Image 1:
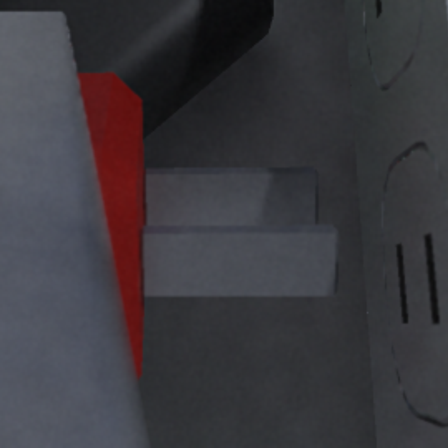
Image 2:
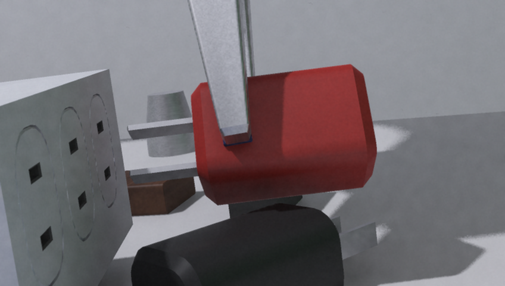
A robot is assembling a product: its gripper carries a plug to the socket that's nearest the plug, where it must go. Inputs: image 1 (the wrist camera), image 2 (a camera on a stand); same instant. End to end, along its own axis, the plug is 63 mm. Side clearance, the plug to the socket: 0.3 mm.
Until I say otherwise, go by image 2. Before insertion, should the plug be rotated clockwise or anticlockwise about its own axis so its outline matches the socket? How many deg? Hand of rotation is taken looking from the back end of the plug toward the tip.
anticlockwise, 32°

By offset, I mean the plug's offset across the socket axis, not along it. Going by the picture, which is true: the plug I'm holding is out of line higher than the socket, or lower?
lower

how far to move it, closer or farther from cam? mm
farther, 4.8 mm

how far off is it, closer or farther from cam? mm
closer, 4.8 mm
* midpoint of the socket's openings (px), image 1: (416, 281)
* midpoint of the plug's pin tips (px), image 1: (327, 227)
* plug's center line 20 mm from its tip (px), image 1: (122, 228)
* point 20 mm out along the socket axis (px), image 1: (203, 281)
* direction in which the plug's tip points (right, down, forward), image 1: [1.00, -0.02, -0.05]
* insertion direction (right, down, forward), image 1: [1.00, -0.02, -0.05]
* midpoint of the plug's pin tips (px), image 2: (130, 154)
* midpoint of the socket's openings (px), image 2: (103, 150)
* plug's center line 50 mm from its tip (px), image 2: (319, 131)
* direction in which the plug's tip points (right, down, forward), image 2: [-0.99, 0.12, 0.02]
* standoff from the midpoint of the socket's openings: 7.8 mm
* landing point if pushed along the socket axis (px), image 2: (101, 158)
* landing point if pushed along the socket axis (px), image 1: (408, 227)
